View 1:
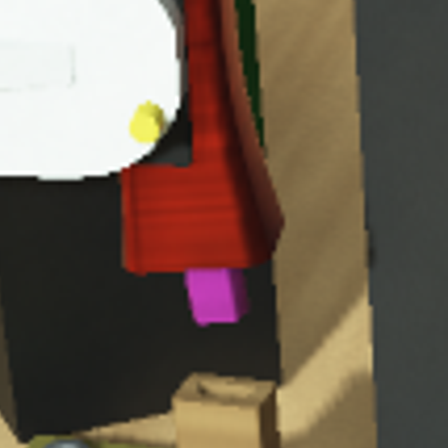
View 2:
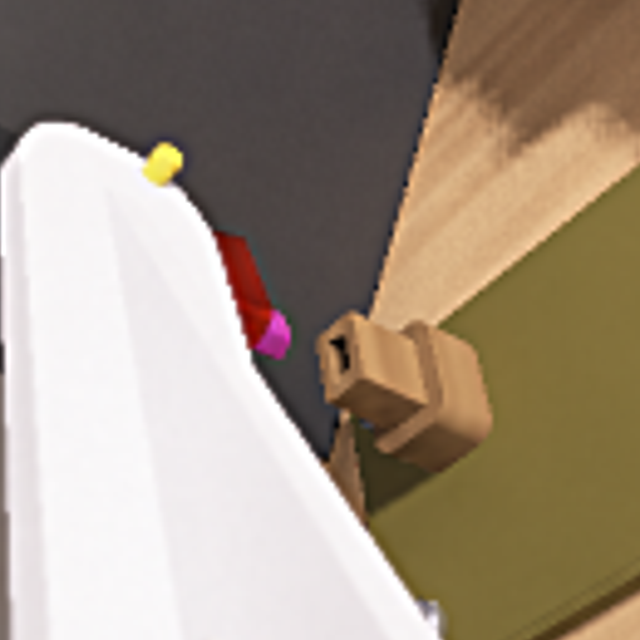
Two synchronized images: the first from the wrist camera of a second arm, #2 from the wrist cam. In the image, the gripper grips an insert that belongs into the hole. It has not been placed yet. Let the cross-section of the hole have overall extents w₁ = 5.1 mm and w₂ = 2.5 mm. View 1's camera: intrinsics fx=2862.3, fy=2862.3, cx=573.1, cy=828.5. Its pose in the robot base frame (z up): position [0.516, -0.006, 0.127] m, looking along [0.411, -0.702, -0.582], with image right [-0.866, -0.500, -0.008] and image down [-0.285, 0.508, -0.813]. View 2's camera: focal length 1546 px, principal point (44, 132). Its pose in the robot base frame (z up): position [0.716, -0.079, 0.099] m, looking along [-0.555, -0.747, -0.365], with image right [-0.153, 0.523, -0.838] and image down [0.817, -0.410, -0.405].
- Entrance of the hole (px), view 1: (224, 391)
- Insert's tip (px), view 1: (219, 317)
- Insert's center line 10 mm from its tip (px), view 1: (198, 204)
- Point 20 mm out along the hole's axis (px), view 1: (204, 165)
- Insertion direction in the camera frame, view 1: [0.01, 0.81, 0.58]
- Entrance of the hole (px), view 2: (339, 356)
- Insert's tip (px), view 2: (279, 334)
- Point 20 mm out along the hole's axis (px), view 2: (161, 275)
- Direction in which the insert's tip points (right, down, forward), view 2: [0.82, 0.37, 0.44]
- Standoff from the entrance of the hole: 6.6 mm
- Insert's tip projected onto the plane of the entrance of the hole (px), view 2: (335, 360)
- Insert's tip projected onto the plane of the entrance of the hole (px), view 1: (225, 388)
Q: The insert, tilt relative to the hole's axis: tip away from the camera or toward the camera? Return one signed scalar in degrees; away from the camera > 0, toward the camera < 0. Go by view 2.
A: 5
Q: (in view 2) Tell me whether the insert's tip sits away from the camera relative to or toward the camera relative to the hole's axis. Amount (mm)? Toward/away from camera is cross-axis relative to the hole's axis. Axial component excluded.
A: Away, 0.3 mm
